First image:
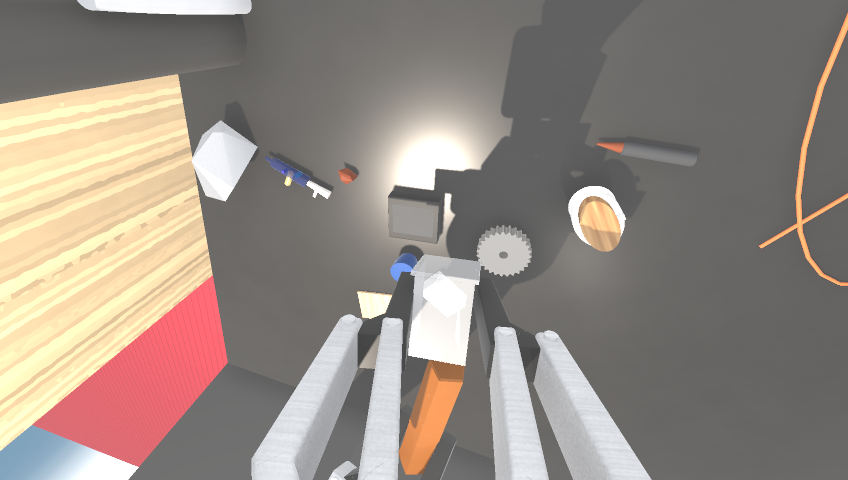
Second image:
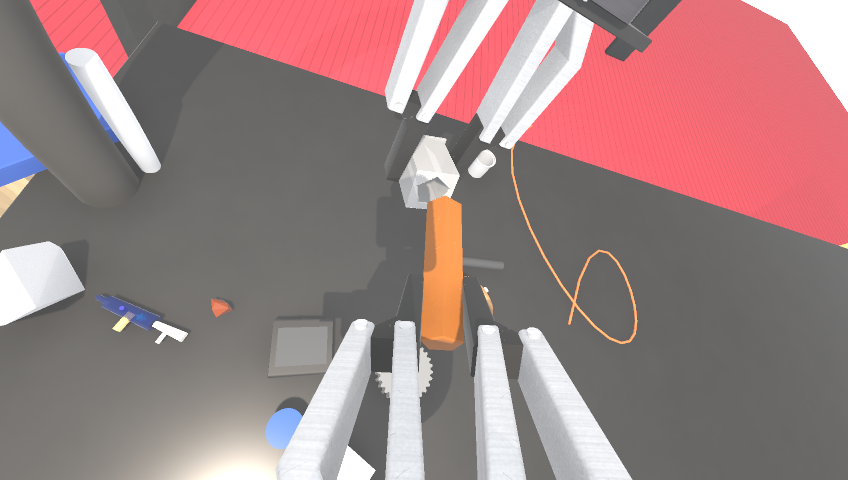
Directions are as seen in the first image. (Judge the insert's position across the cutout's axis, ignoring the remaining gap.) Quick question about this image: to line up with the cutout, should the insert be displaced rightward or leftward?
It should be displaced leftward.

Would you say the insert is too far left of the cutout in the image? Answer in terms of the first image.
No

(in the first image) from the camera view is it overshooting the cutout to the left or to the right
to the right

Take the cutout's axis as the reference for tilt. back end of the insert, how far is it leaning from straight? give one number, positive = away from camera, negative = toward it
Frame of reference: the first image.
+14°

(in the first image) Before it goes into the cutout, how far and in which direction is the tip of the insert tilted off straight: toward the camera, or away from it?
14° toward the camera

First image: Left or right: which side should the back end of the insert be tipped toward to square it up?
Right

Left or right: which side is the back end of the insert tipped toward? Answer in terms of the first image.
Left
